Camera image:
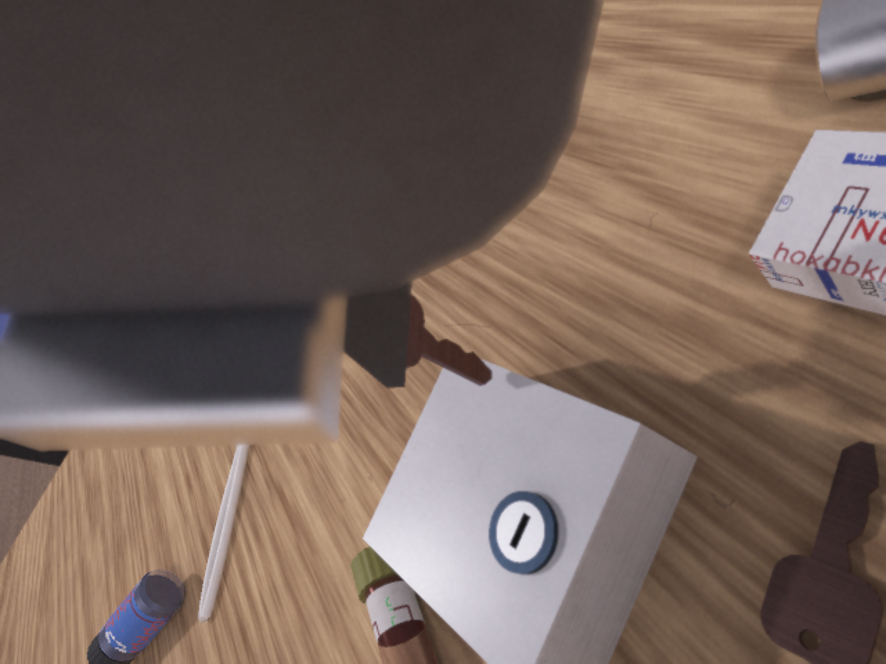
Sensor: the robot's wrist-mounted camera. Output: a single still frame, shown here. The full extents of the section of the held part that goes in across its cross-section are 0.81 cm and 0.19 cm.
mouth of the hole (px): [519, 531]
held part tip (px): [489, 375]
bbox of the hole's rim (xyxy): [508, 512, 531, 550]
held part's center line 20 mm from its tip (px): [441, 350]
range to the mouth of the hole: 14.9 cm
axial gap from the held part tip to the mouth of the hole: 1.8 mm
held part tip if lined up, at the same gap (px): [515, 530]
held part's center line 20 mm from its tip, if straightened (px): [442, 351]
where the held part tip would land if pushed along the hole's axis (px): [493, 377]
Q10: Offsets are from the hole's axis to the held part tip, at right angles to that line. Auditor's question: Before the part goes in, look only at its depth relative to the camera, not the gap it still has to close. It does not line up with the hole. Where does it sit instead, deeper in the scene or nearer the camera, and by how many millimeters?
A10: Deeper in the scene, 25.8 mm
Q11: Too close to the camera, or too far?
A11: Too far.
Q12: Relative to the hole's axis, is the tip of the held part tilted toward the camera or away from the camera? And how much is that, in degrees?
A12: toward, 1 deg
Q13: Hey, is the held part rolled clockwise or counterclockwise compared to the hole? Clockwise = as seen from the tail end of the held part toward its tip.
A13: counterclockwise
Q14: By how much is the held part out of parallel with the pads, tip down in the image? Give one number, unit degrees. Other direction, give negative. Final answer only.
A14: +6
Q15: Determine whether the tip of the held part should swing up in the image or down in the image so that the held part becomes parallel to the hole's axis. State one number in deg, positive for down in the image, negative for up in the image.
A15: -1
